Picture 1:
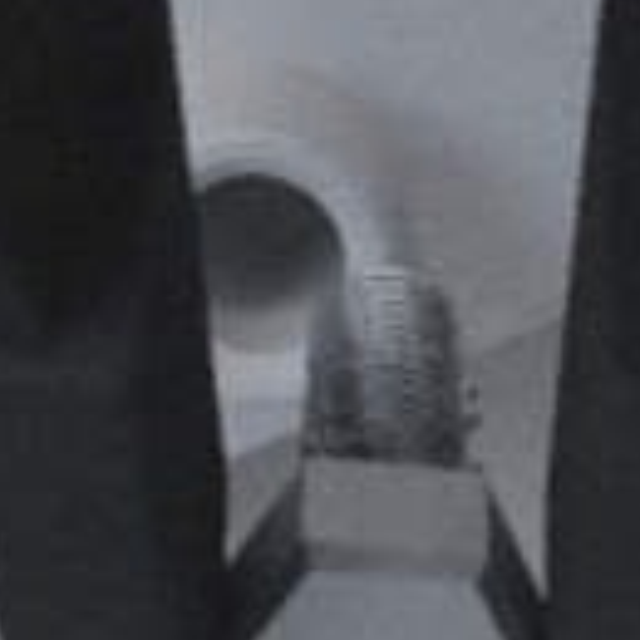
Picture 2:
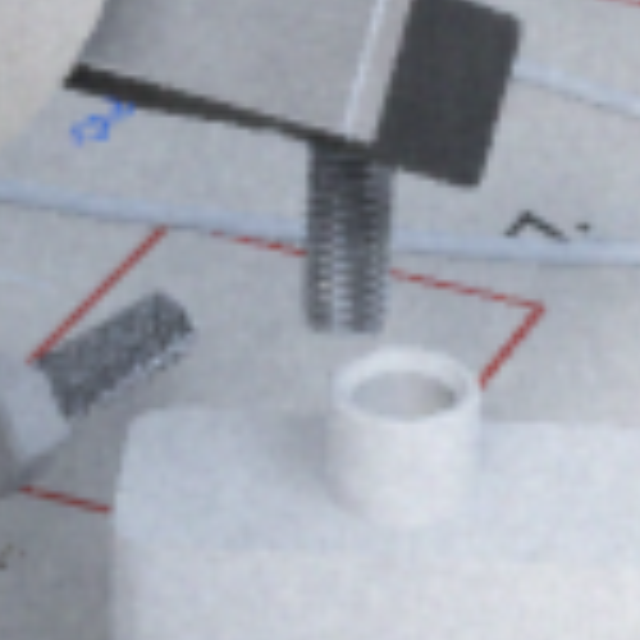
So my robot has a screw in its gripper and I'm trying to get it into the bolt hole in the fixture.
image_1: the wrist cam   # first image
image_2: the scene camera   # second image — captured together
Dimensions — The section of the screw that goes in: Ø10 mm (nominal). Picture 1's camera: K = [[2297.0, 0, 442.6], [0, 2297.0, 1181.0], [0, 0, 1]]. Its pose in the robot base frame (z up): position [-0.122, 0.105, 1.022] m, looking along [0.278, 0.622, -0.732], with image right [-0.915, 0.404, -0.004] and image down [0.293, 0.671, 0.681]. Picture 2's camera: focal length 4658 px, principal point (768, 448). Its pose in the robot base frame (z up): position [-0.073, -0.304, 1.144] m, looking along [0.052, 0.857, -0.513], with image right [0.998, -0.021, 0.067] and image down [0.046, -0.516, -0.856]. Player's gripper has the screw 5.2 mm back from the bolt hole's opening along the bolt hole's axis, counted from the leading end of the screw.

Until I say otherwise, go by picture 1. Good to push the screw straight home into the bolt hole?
Not yet. Swing the screw's rear end 3° towards the camera, pivoting on its tip. Move the screw 8.5 mm left. Then push it straight in.
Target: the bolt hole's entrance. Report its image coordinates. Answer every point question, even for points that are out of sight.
(256, 275)
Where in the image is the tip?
(386, 337)
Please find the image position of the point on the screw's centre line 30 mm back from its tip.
(382, 599)
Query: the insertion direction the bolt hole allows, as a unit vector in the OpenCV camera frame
[0.00, -0.68, 0.73]
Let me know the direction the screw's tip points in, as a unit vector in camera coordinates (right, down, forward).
[-0.01, -0.72, 0.70]
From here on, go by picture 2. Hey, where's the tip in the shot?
(345, 320)
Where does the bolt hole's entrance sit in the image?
(403, 385)
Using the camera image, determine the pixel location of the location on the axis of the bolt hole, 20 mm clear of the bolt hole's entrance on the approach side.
(408, 229)
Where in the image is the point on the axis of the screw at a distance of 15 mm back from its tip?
(349, 200)
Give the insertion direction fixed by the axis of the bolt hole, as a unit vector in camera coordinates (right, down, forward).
[-0.07, 0.86, 0.51]
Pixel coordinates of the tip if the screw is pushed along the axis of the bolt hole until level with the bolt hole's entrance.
(344, 360)
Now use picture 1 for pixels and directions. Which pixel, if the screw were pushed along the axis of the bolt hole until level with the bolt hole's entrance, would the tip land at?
(388, 303)
